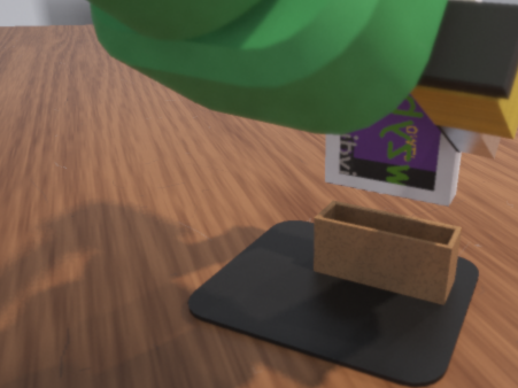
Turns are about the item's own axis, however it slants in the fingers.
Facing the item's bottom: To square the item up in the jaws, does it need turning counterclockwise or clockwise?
counterclockwise
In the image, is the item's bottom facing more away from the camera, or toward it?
away
